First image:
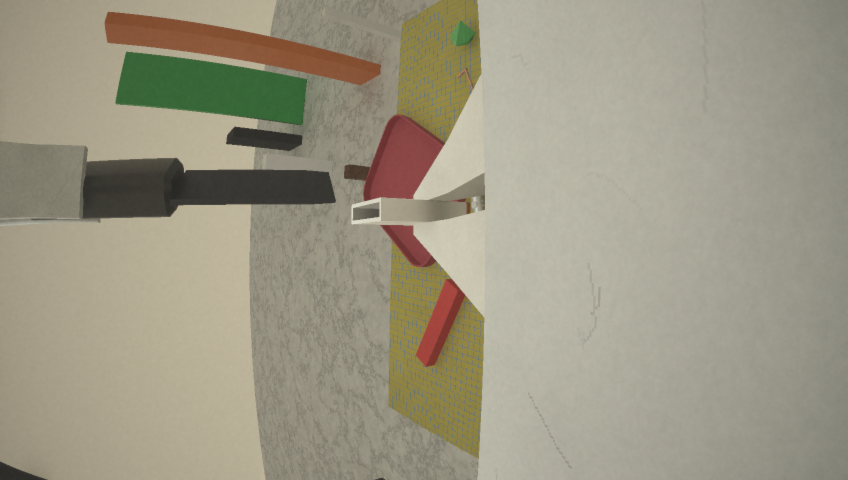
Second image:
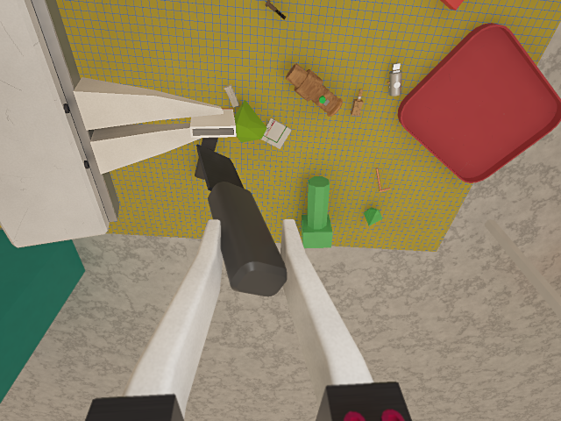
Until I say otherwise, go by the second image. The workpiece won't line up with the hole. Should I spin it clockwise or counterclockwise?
Spin it 32° counterclockwise.

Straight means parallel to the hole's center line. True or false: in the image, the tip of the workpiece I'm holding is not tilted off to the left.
False

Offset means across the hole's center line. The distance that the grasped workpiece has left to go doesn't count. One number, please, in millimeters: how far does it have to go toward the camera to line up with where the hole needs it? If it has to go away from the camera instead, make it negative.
+8.0 mm

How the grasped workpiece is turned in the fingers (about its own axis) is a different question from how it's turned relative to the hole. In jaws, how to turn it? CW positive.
-31°

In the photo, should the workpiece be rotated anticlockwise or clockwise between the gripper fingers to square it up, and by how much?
It should be rotated 31° anticlockwise between the fingers.

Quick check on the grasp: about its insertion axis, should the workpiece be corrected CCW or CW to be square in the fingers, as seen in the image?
CCW
